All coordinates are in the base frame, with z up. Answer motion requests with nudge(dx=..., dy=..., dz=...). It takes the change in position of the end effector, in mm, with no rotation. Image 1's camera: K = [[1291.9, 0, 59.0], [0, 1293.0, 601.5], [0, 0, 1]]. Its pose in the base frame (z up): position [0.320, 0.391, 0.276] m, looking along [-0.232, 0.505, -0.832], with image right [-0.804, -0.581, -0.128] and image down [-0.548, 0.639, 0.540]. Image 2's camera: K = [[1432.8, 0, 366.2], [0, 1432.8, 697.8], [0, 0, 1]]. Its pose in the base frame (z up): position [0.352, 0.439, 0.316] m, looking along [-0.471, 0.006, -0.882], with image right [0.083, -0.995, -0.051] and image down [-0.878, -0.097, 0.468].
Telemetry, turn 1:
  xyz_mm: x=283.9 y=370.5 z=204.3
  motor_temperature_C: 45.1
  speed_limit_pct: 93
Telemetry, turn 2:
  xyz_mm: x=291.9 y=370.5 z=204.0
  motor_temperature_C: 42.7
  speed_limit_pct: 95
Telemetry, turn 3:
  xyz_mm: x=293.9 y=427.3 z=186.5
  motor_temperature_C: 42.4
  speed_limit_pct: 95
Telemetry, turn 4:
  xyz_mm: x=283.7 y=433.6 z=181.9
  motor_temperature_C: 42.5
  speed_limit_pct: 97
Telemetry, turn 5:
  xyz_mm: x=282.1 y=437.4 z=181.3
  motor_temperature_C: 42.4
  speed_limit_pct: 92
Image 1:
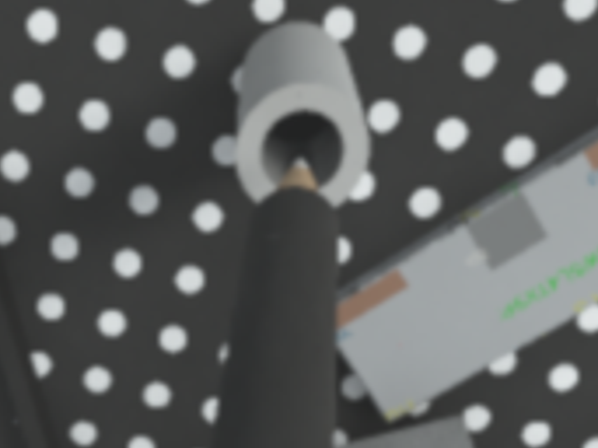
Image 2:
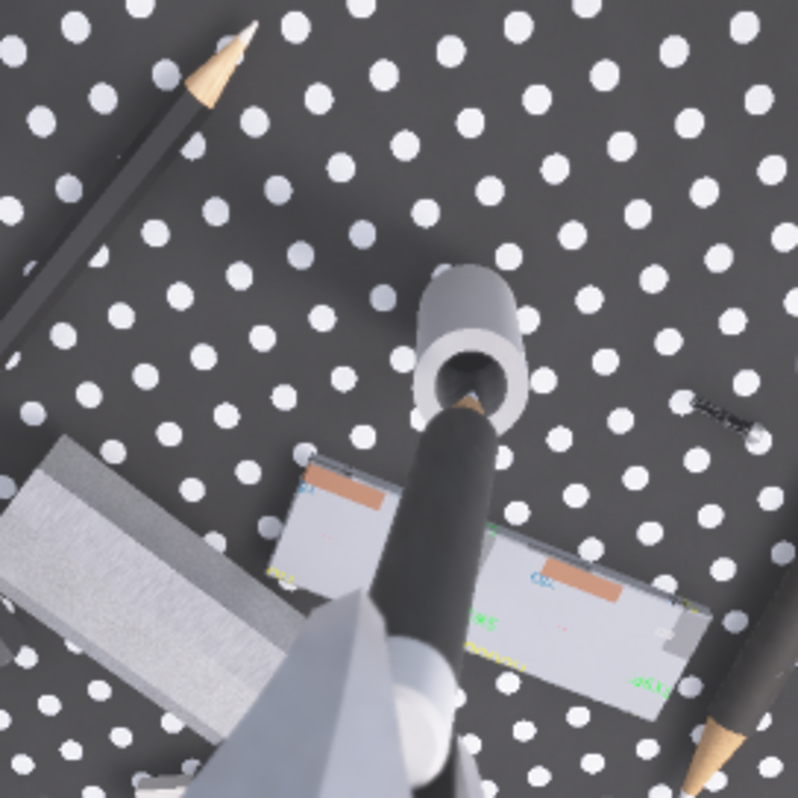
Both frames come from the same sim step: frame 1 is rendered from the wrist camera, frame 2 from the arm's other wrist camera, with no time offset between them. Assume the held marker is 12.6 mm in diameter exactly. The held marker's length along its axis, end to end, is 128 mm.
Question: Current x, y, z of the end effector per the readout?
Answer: x=282.1 y=437.4 z=181.3
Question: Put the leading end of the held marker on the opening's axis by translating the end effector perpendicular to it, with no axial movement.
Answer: nudge(dx=-0.8, dy=0.0, dz=0.0)
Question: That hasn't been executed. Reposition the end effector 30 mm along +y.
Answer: nudge(dx=0.0, dy=30.0, dz=0.0)
